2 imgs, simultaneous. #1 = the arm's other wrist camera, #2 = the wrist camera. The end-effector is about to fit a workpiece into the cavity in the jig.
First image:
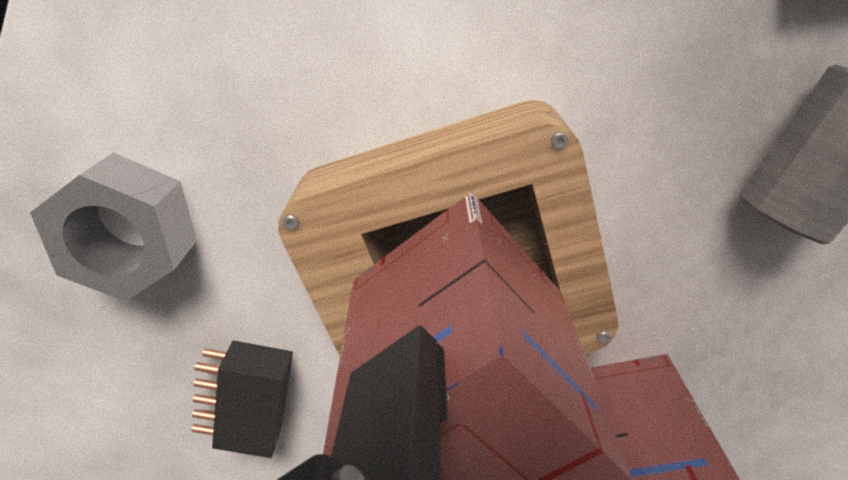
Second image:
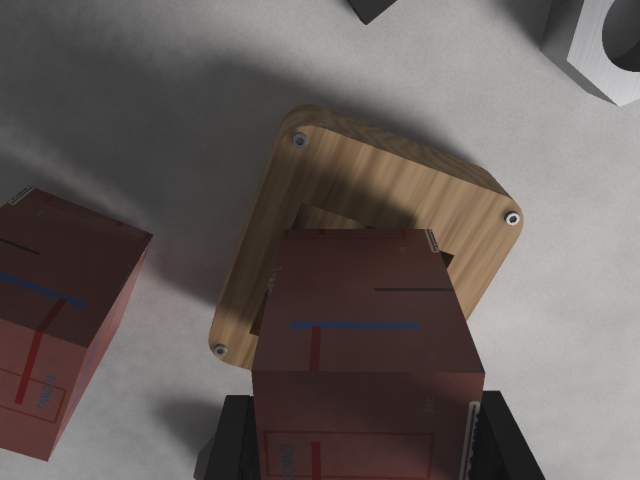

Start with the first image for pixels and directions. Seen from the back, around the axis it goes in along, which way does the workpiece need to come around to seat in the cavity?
Clockwise

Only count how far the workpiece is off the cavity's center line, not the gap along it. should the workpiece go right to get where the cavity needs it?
yes

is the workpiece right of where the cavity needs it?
no

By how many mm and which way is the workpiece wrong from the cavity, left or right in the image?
3.4 mm left

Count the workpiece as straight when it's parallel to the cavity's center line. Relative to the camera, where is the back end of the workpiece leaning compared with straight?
Away from the camera

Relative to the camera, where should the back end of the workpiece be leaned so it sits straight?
Toward the camera
